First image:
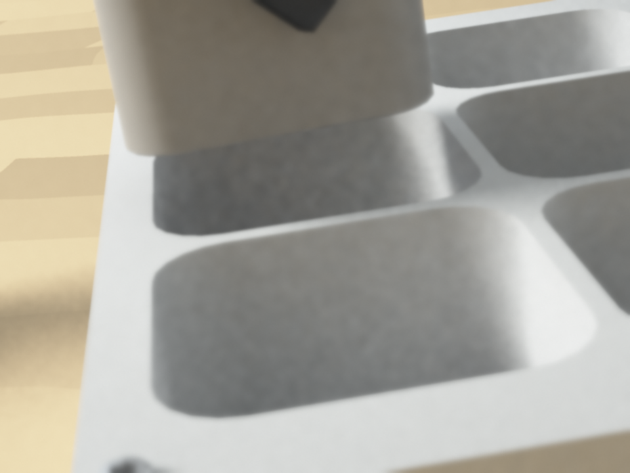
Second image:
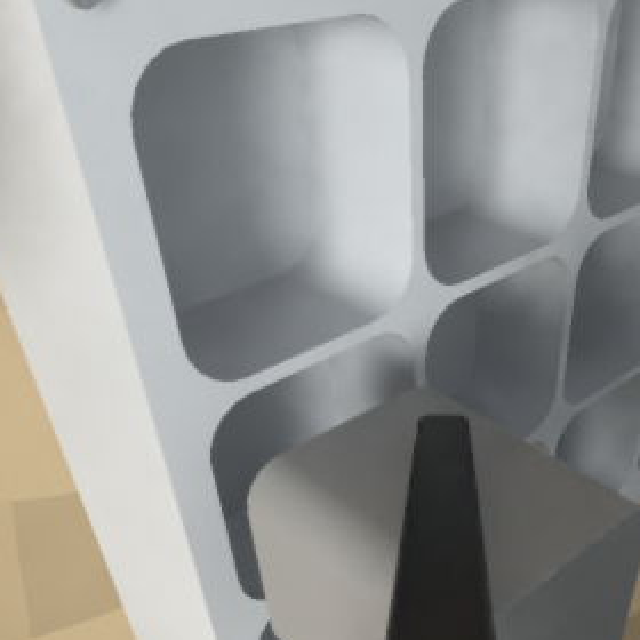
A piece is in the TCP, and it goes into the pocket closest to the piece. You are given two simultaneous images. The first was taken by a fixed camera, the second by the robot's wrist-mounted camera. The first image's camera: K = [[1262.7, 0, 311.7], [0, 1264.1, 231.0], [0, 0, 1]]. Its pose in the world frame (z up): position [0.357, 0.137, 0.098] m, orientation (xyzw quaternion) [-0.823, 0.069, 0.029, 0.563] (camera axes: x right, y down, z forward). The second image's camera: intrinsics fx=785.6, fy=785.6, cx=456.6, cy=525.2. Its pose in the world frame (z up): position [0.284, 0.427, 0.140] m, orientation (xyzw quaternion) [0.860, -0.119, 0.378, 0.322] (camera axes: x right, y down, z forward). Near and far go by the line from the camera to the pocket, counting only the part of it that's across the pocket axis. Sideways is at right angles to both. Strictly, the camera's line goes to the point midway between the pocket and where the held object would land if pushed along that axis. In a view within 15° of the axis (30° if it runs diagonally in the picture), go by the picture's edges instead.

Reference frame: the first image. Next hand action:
Shift the piece 3.9 mm right and 2.2 mm farther from the camera. Then guide it straight in.
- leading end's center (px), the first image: (272, 94)
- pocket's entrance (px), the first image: (306, 164)
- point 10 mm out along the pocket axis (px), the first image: (298, 105)
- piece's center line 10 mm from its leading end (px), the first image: (261, 31)
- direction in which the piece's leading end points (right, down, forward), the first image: [0.15, 0.92, 0.37]
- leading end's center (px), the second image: (356, 515)
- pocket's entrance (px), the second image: (329, 470)
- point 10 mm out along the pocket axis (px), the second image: (361, 492)
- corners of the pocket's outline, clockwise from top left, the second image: (199, 416), (414, 318), (418, 507), (247, 617)
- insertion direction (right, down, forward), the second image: [-0.73, -0.46, 0.51]
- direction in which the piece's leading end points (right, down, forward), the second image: [-0.71, -0.48, 0.52]
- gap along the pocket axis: 12.9 mm
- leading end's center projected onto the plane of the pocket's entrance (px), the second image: (314, 486)
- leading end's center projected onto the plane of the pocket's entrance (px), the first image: (283, 172)
